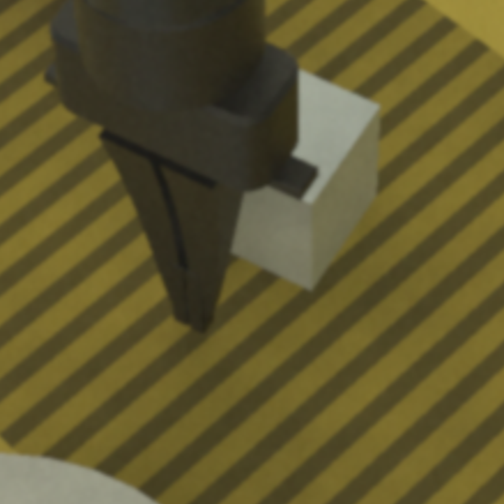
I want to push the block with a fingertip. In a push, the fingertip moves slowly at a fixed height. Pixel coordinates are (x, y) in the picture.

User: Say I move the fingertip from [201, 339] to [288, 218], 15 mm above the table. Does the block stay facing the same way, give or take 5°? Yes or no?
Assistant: Yes
